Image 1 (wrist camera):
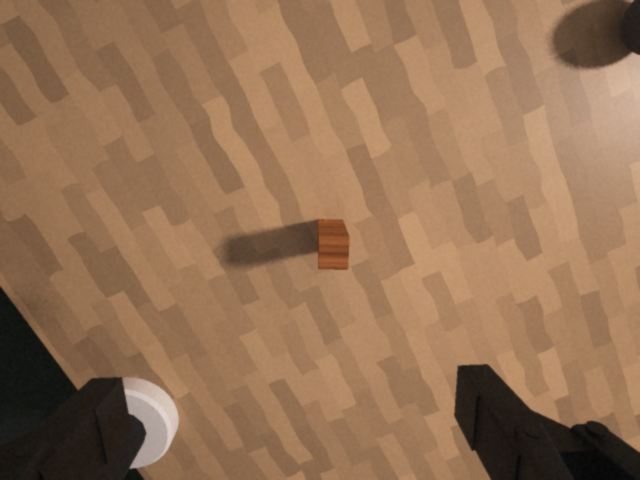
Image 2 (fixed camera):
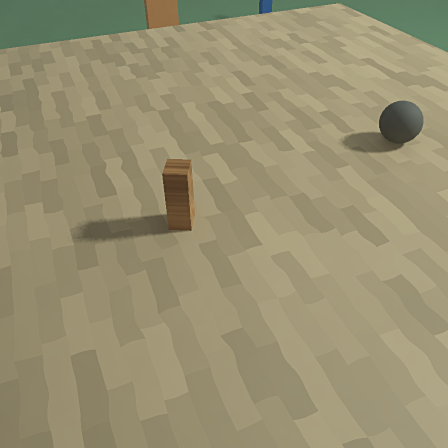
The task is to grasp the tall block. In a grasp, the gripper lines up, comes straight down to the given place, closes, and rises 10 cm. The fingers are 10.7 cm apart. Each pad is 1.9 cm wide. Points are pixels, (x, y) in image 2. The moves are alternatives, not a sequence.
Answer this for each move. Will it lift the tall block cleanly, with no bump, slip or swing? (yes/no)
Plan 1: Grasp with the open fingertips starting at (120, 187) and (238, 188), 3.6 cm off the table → yes
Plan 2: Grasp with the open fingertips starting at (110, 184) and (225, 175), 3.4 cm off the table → no
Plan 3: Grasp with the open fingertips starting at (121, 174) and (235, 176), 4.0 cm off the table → yes
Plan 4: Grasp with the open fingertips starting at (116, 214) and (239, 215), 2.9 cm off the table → no
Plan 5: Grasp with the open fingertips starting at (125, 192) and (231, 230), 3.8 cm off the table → no
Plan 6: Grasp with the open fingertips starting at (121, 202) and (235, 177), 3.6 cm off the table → yes
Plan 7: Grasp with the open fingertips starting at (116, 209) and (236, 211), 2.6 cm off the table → yes
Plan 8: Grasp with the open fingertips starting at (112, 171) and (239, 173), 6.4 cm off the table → no
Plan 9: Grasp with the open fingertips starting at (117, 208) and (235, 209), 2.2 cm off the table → yes
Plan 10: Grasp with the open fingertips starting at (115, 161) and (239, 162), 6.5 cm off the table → no
